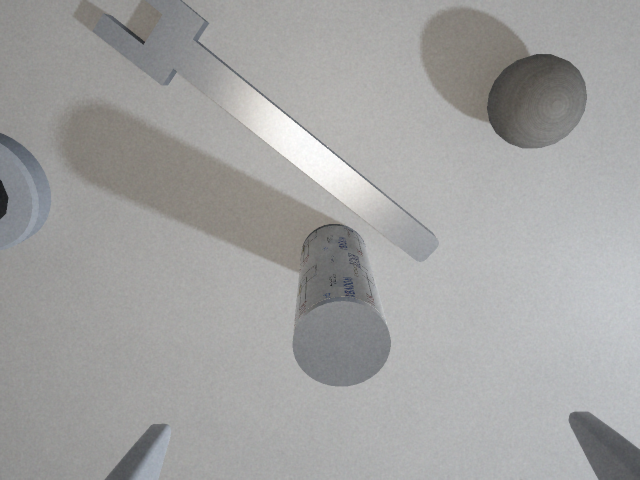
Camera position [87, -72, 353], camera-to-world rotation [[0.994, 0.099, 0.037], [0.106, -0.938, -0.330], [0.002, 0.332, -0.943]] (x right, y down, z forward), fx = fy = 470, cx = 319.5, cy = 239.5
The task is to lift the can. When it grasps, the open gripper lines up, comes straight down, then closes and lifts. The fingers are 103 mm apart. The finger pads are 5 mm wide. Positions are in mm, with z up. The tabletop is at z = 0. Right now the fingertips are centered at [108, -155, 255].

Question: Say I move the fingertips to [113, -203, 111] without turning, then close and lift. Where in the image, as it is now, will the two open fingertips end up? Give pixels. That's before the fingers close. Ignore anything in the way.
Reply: [251, 319] and [428, 314]

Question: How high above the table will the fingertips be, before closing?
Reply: 111 mm

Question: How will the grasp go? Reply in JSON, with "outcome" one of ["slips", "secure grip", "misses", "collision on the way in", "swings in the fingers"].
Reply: {"outcome": "secure grip"}
